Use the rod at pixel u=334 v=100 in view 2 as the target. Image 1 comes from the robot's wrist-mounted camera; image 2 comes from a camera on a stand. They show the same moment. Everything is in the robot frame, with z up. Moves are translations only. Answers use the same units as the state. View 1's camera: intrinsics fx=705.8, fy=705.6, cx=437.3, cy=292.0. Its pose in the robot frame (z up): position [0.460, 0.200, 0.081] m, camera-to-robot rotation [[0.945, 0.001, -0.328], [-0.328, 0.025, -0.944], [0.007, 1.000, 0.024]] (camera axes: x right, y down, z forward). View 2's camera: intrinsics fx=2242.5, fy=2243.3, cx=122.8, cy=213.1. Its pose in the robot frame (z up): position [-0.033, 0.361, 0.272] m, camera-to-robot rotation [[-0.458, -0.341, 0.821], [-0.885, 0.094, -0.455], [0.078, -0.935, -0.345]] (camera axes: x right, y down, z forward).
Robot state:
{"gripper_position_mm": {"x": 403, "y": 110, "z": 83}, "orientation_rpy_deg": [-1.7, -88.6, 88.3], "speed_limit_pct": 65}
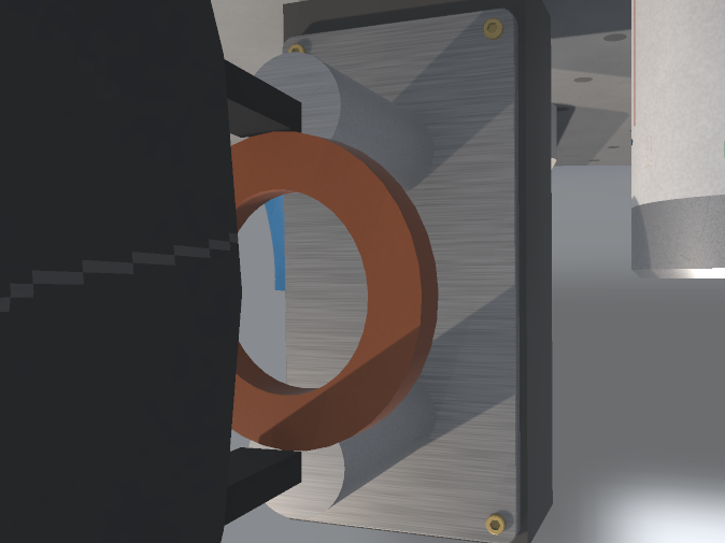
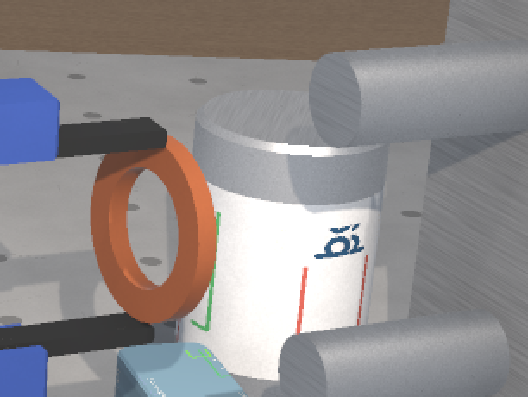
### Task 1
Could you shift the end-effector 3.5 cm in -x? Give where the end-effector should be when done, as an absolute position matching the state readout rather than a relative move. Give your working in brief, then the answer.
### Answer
Now at {"x": 403, "y": 110, "z": 83}
Move by {"x": -35, "y": 0, "z": 0}
x: 403 - 35 = 368
y: 110 + 0 = 110
z: 83 + 0 = 83
Final answer: {"x": 368, "y": 110, "z": 83}
